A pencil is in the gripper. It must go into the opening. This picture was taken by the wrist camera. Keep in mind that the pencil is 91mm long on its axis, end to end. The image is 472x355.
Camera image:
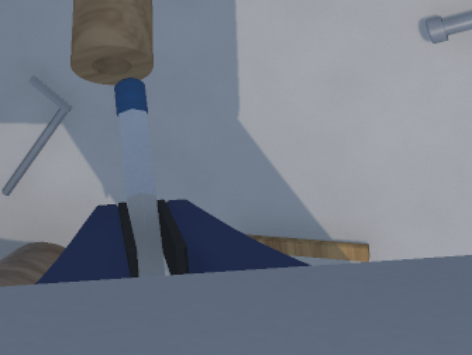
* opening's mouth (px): x=111, y=66
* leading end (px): x=129, y=83
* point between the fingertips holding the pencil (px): x=143, y=223
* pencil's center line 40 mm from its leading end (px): x=145, y=241
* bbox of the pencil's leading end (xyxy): [117, 77, 140, 89]
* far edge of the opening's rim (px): x=111, y=75
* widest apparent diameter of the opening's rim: 39 px
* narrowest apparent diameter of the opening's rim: 19 px
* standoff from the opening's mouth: 5 mm
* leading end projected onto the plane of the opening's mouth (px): x=129, y=66
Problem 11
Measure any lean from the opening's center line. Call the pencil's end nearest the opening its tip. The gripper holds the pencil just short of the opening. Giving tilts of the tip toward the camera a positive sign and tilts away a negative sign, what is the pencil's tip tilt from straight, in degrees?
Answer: -3°
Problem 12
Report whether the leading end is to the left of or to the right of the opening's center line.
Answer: right
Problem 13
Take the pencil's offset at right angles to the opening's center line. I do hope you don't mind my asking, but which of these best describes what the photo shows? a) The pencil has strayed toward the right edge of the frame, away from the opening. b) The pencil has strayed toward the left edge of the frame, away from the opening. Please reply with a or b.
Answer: a
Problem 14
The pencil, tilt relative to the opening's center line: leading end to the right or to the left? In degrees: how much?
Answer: left, 5°
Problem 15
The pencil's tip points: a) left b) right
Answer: a
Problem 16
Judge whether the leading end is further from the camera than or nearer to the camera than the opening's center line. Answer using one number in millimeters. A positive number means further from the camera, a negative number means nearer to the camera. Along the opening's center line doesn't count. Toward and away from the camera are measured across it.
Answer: 0
